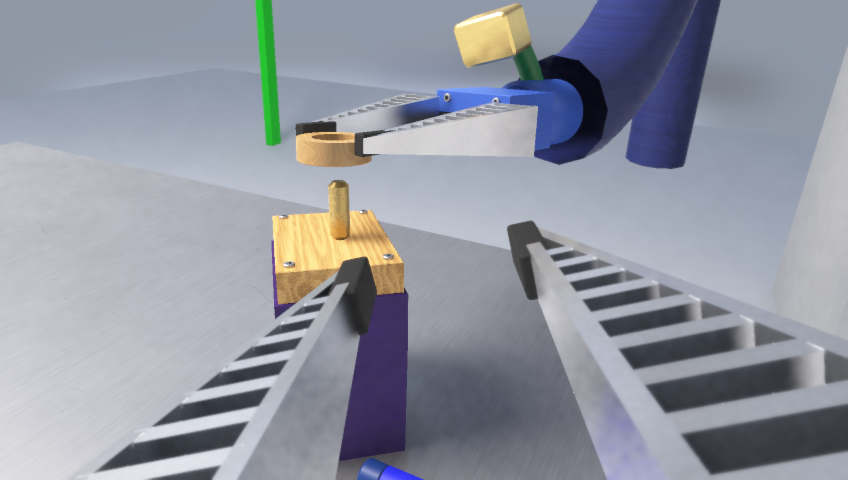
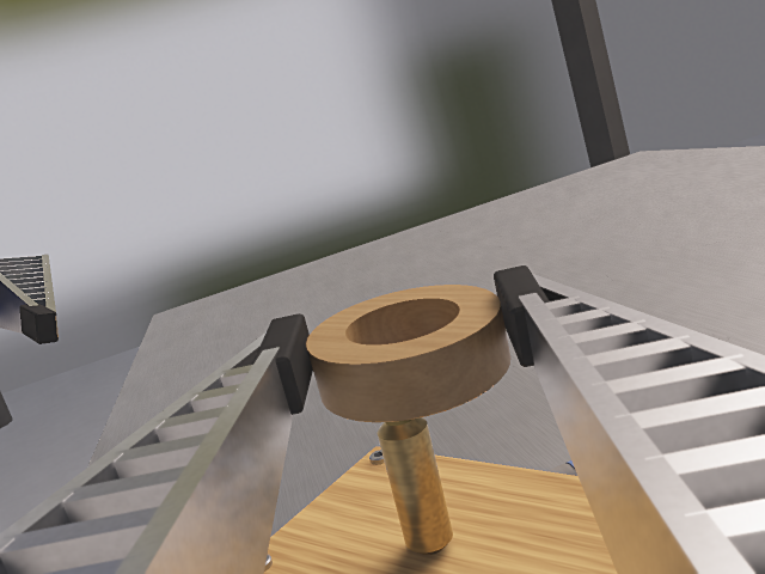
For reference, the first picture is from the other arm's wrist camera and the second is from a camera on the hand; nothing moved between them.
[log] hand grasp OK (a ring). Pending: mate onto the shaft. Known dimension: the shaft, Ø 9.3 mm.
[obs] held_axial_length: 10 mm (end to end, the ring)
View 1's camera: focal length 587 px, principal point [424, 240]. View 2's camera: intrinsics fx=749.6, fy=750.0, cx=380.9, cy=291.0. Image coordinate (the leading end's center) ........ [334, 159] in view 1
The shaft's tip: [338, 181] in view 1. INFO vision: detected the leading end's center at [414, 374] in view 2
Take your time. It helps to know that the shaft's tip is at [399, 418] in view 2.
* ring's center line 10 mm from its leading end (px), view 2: [402, 321]
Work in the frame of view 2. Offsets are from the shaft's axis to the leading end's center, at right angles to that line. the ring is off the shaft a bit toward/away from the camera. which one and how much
toward, 2.7 mm
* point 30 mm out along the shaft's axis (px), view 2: [361, 260]
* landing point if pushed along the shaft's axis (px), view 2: [425, 418]
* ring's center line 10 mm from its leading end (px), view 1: [334, 137]
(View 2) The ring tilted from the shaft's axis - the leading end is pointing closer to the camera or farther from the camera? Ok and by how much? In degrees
1° farther
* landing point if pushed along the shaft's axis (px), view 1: [335, 178]
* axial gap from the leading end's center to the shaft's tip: 8.7 mm
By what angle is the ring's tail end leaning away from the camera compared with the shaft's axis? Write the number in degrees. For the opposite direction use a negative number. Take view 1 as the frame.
1
